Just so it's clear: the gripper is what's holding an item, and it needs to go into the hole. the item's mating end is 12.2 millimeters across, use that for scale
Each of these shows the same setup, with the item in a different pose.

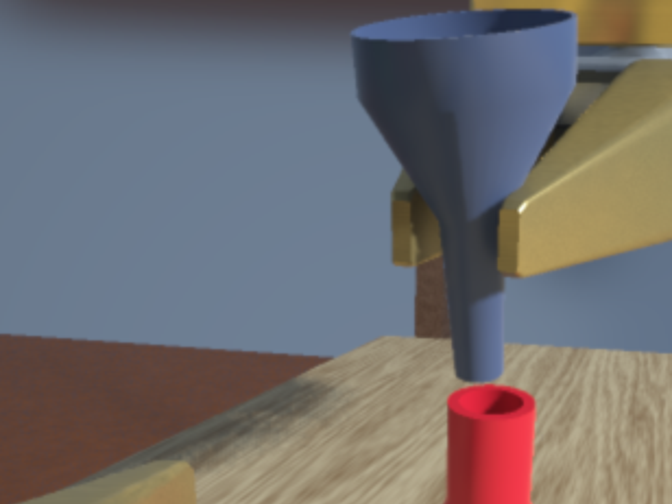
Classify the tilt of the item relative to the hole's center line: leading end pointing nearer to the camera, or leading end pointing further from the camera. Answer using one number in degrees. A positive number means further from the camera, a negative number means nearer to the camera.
5
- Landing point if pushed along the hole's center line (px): (477, 412)
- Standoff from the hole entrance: 9 mm

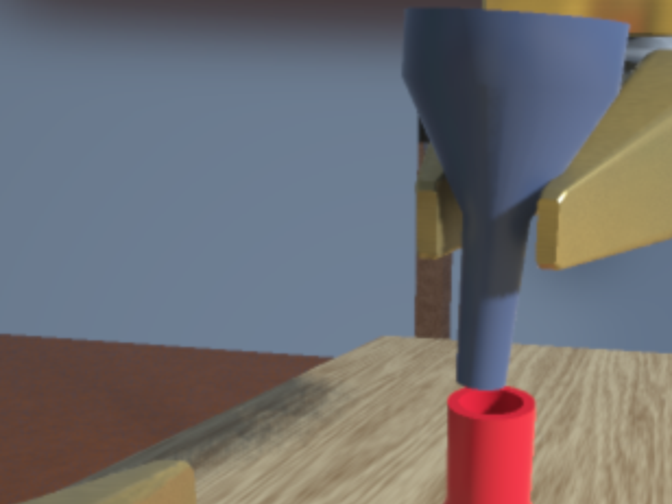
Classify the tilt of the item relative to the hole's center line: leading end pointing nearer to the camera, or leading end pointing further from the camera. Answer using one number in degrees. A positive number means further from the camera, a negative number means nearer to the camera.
-3
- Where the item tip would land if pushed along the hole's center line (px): (479, 426)
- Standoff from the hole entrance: 10 mm

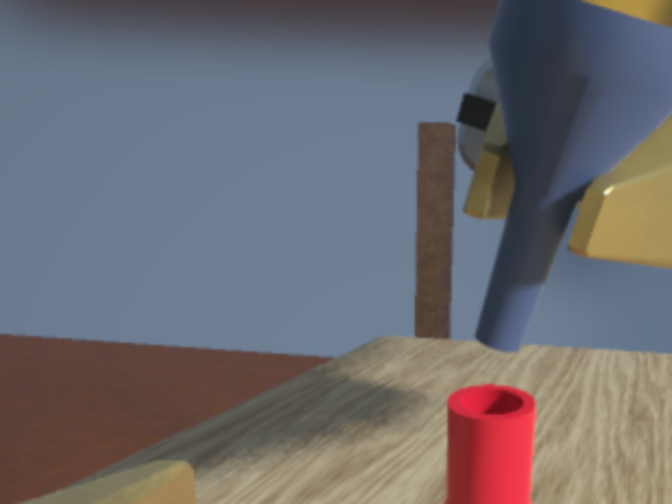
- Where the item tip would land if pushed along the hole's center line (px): (494, 397)
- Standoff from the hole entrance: 12 mm
